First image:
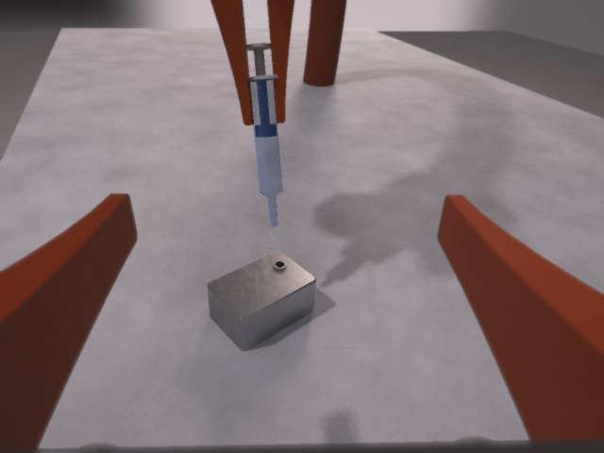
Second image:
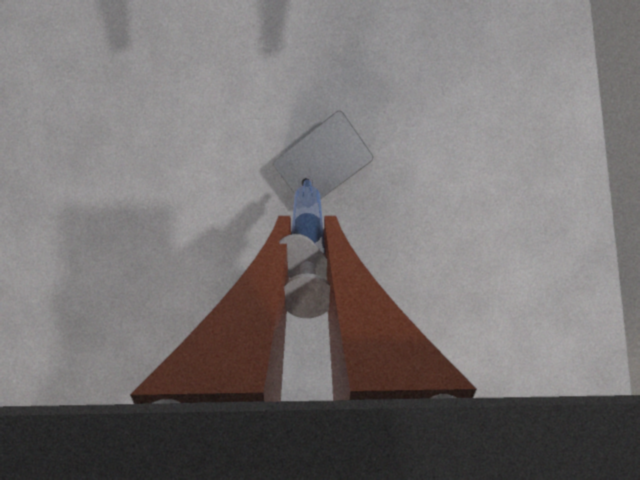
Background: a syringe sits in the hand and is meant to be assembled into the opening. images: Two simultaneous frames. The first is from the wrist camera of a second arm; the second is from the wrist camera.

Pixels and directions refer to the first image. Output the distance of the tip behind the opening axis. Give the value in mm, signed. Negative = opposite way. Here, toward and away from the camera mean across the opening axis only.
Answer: -0.6

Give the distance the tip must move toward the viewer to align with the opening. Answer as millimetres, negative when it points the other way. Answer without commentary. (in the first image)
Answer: -0.6

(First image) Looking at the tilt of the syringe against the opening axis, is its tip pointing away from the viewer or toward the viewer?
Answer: toward

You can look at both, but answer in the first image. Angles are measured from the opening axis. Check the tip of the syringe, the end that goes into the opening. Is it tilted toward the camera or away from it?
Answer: Toward the camera
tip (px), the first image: (274, 225)
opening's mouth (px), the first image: (279, 264)
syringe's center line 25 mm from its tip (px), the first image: (270, 181)
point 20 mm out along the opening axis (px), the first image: (280, 236)
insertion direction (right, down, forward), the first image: [-0.06, 0.83, 0.55]
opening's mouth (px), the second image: (305, 182)
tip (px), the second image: (307, 183)
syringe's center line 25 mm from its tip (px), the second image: (307, 201)
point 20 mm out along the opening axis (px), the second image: (302, 183)
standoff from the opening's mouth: 27.8 mm
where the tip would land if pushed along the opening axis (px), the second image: (312, 182)
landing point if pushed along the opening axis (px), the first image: (273, 264)

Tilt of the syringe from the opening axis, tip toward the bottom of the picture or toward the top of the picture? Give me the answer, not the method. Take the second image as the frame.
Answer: up

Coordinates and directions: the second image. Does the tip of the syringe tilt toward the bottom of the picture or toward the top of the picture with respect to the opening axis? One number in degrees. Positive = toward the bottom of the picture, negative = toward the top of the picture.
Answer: -18
